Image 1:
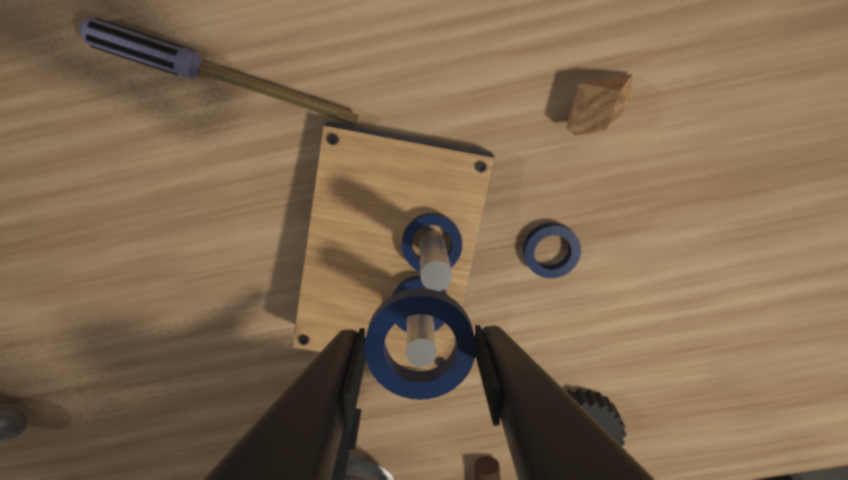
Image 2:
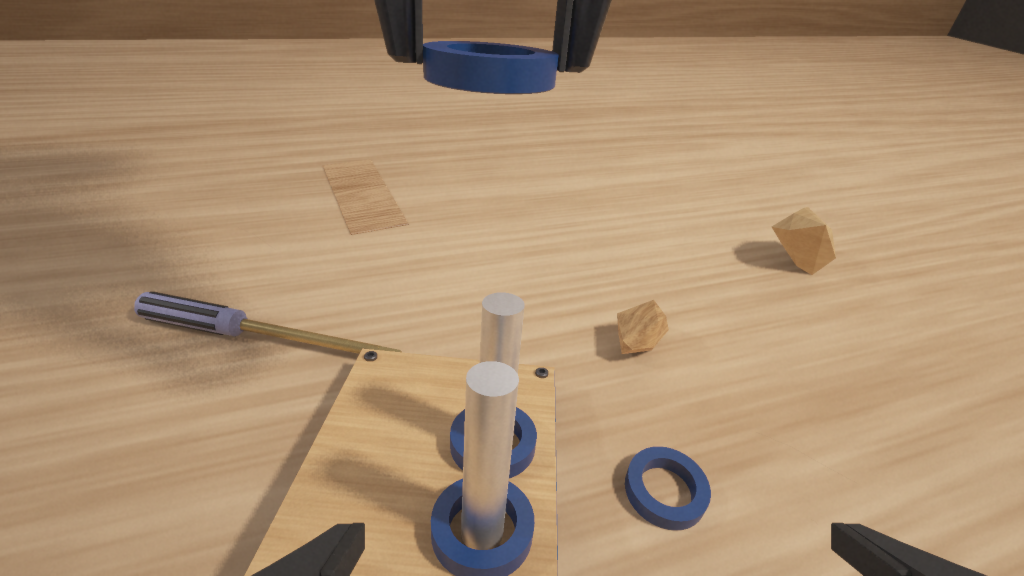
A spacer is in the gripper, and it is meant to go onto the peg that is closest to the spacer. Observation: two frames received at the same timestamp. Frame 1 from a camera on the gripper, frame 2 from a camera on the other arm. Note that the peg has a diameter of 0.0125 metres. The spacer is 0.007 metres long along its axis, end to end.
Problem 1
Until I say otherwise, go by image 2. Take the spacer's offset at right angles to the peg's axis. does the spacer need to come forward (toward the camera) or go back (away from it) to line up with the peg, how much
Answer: back, 0.9 mm
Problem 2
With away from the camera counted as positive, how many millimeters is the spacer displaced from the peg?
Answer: -0.9 mm
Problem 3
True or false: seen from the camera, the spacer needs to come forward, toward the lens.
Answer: False
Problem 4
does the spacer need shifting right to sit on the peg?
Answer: yes
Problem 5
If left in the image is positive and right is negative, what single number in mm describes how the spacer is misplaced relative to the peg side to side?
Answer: +7.0 mm
